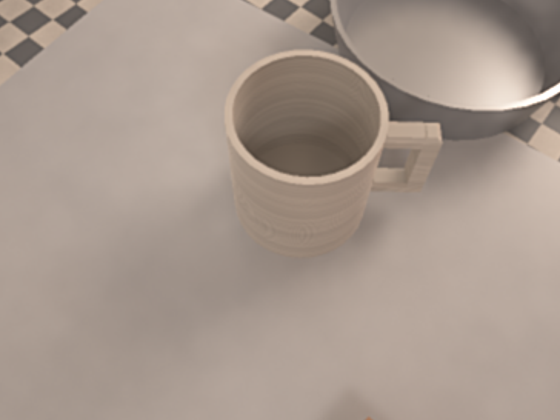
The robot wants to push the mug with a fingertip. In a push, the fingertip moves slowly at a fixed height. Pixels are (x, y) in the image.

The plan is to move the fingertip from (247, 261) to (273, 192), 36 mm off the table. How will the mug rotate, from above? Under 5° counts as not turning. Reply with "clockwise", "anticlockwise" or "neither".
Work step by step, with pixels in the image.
In the image, it goes mostly up.
The center of mass is at (314, 165).
The push's line passes left of the center of mass.
Pushing up, left of the center of mass, turns it clockwise.
Answer: clockwise
